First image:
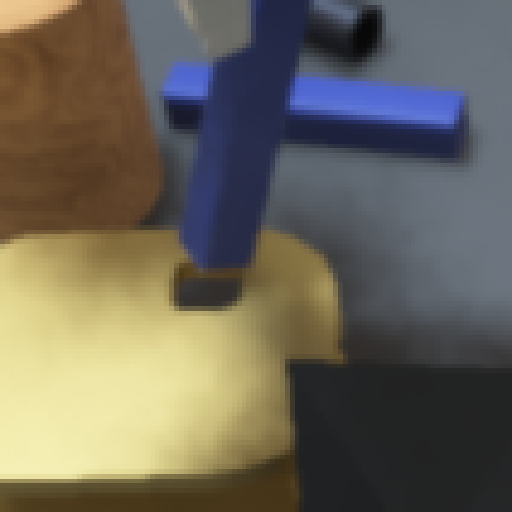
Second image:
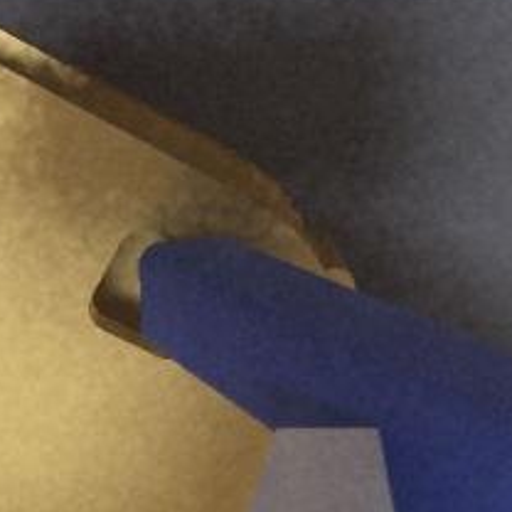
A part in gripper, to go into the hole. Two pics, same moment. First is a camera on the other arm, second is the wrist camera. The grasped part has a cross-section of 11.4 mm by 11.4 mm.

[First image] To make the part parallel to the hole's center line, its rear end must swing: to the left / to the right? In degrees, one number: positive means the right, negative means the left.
-20.5

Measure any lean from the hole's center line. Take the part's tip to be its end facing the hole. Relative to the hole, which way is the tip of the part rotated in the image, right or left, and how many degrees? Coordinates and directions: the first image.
Left, 20.5 degrees

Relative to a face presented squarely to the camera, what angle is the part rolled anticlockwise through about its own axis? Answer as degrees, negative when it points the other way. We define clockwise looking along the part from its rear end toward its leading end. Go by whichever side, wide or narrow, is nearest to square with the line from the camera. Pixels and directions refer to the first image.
32.4

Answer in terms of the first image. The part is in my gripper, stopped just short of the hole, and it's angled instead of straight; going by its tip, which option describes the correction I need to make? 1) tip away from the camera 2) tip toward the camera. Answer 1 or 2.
1

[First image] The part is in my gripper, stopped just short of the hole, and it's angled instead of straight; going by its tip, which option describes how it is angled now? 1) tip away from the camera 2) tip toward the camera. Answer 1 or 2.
2

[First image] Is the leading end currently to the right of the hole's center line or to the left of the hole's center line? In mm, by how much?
right, 3 mm

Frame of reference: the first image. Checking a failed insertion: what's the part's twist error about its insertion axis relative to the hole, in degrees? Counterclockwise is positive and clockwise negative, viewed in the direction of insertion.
29.6°

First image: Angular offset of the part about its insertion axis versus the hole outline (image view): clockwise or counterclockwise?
counterclockwise

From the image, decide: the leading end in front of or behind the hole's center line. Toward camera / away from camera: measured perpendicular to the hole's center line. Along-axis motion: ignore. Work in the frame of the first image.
behind
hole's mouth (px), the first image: (206, 284)
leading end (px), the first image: (215, 252)
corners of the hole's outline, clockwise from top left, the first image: (174, 261), (243, 258), (239, 309), (168, 312)
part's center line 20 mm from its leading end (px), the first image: (235, 156)
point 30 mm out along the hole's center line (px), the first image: (178, 162)
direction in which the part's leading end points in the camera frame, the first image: [-0.25, 0.72, 0.64]
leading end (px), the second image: (189, 290)
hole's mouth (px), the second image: (156, 296)
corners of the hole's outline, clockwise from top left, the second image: (132, 221), (234, 273), (180, 368), (79, 318)
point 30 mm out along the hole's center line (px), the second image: (150, 403)
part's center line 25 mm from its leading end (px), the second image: (300, 351)
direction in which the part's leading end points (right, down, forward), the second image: [-0.46, -0.21, 0.86]
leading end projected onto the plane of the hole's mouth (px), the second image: (188, 277)
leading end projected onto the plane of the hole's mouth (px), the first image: (219, 270)
